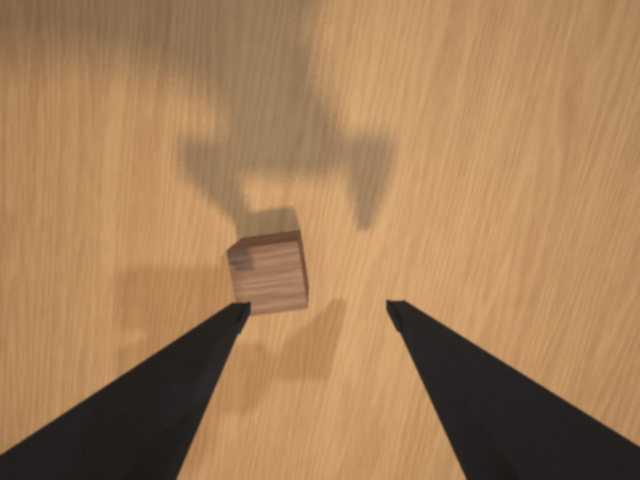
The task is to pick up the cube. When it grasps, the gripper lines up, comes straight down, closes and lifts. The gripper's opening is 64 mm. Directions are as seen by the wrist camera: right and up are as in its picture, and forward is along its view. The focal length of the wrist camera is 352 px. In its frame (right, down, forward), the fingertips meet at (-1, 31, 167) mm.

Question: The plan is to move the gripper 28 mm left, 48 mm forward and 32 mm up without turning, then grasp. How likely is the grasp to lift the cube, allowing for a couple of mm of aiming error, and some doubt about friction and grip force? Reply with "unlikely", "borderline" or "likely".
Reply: borderline

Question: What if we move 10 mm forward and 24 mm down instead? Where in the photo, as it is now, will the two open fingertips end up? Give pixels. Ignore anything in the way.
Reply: (255, 350) and (382, 348)

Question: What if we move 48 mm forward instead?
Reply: (266, 291) and (371, 290)

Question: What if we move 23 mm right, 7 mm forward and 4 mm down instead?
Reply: (301, 312) and (430, 310)

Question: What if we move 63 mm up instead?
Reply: (251, 173) and (385, 171)
